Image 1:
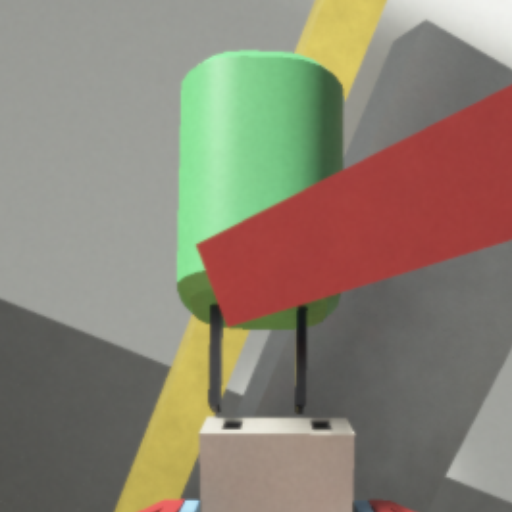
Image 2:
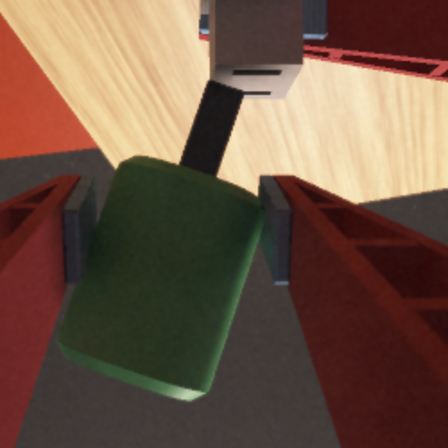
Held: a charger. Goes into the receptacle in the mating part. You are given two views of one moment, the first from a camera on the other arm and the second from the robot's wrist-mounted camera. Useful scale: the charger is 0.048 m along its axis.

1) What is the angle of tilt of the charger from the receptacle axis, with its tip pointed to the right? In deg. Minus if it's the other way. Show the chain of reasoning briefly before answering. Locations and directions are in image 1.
Tip at (257, 410)
30 mm back along its center line: (261, 213)
If it were straight, that would be at (256, 195)
The difference has a component of 4.1 px to the right
At about 6.93 px/mm, that's 4.1 / 6.93 = 0.6 mm
Its rear end leans asin(0.6 / 30) = 1° that way, so its tip points to the left
So: -1
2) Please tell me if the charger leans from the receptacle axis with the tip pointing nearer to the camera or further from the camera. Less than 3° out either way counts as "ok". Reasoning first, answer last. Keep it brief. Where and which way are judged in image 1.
If it were straight, the charger would be seen about 81° from end-on
It's seen about 100° from end-on
Its rear end leans 100 - 81 = 19° further from the camera, so its tip points nearer to the camera
So: Nearer
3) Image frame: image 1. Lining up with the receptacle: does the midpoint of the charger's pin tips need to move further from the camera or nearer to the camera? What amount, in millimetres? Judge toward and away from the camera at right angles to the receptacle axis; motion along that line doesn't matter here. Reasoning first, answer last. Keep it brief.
Image 1: tip at (257, 410), receptacle at (276, 425)
Image 2: tip at (224, 96), receptacle at (252, 83)
Let g be the gap along the axis, d the offset away from image 1's camera, and s the offset to the right in image 1
s ≈ -2.8 mm
In image 1 it looks 2.2 mm out along the axis: 0.98 g + 0.17 d = 2.2
In image 2 it looks -4.8 mm across the axis (right is positive): -1.0 d + 0.09 s = -4.8
Solving: g = 1.5 mm, d = 4.5 mm
So: Nearer, 4.5 mm
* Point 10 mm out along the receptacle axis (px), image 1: (277, 355)
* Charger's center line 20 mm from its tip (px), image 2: (186, 208)
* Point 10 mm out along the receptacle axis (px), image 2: (253, 143)
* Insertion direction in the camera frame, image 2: [0.00, -0.99, 0.12]
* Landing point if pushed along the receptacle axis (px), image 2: (224, 88)
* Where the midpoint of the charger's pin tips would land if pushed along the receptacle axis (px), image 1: (257, 420)
